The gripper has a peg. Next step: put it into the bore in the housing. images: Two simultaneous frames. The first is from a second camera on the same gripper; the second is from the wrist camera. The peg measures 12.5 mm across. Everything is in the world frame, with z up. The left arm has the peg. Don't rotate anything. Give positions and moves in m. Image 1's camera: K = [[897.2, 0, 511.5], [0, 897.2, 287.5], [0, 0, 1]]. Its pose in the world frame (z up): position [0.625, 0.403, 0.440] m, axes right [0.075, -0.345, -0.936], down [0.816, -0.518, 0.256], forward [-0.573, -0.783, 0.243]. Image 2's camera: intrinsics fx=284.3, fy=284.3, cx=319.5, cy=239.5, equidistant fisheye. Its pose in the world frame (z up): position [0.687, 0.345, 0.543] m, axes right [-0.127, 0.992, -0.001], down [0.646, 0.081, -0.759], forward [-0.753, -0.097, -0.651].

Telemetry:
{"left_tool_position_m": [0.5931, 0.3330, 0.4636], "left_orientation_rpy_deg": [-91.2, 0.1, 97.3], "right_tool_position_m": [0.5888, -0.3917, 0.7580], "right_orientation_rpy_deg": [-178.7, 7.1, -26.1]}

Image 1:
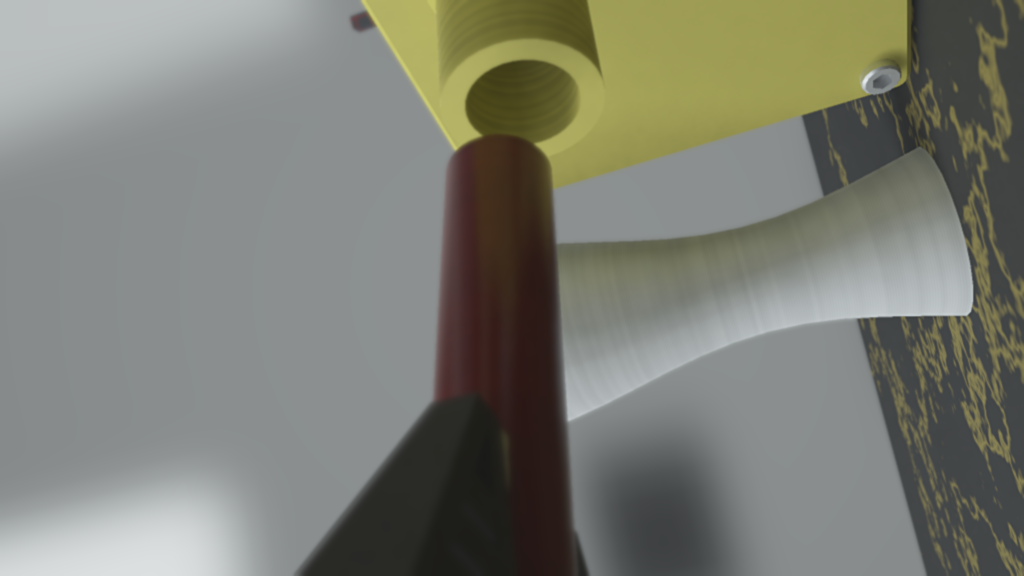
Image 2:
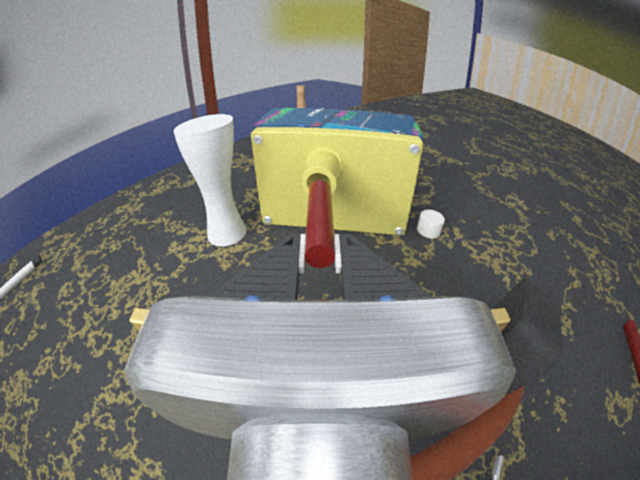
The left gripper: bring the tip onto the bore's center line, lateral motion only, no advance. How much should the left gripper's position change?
[0.0000, -0.0025, -0.0032]

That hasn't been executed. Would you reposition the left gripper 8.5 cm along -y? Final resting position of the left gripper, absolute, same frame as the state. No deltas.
[0.5931, 0.2480, 0.4636]
